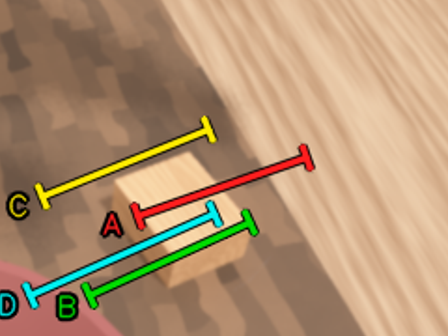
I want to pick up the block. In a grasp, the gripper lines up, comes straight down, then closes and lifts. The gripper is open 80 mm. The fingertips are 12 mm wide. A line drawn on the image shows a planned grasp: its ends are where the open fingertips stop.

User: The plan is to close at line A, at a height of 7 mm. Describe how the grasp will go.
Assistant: A finger hits the block on the way in.
